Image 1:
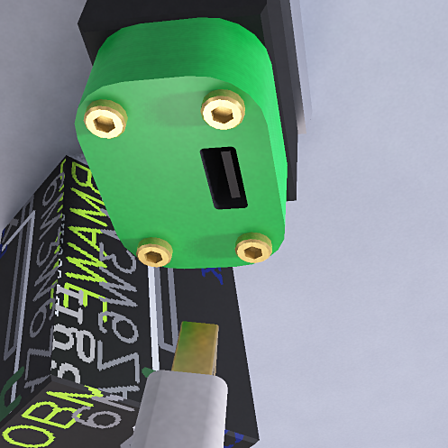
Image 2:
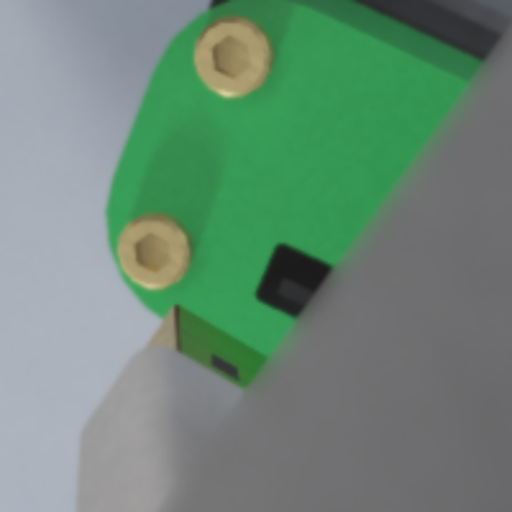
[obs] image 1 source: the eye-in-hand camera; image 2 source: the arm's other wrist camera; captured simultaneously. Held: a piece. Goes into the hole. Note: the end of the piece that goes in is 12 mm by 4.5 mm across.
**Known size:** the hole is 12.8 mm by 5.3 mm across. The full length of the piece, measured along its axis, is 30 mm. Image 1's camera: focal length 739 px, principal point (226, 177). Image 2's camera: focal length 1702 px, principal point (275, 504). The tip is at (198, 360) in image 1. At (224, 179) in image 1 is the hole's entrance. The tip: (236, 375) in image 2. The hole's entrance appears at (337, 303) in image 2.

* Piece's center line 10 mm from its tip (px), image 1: (187, 420)
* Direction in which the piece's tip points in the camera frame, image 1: [0.08, -0.45, 0.89]
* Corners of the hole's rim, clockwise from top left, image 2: (277, 239), (424, 308), (396, 367), (252, 298)
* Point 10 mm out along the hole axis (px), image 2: (317, 336)
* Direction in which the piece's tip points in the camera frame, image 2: [-0.07, -0.50, 0.86]
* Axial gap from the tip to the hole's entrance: 28.8 mm
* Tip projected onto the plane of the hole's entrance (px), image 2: (311, 274)
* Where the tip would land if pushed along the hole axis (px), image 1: (219, 193)
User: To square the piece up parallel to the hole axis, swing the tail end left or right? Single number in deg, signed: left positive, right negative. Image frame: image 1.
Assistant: -1.7
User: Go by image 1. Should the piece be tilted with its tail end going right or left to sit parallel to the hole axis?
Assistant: Right
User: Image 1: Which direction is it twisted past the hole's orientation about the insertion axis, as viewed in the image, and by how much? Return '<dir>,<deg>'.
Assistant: clockwise,11.5
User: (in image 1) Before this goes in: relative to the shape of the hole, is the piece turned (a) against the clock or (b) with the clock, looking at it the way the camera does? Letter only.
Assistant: b
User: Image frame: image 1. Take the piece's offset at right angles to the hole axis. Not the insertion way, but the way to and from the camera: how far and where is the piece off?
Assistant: 3.1 mm too far from the camera
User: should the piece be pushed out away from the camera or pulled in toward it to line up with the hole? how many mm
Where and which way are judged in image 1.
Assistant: pulled in toward the camera, 3.1 mm
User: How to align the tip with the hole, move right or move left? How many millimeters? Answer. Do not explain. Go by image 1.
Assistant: Right, 0.5 mm
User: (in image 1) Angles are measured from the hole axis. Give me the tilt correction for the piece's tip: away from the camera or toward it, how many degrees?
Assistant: Toward the camera, 17.4°
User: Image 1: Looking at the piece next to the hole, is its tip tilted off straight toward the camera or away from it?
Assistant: Its tip is tilted off away from the camera.
